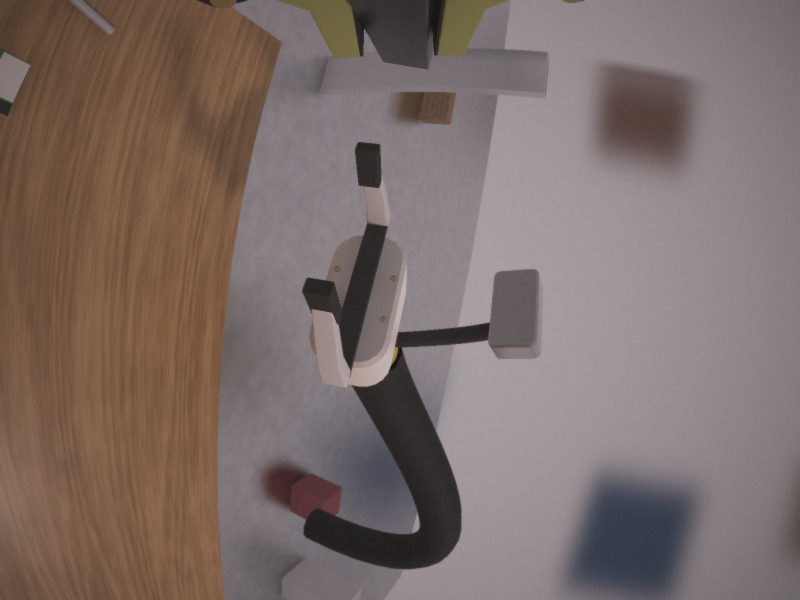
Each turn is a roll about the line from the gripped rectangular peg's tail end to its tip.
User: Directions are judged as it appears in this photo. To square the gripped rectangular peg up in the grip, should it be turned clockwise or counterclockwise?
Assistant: counterclockwise
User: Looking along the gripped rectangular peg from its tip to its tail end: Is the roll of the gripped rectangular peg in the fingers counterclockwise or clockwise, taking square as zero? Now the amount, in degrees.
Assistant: 12 deg counterclockwise
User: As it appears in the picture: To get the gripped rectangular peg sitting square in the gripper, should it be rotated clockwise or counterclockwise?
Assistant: counterclockwise
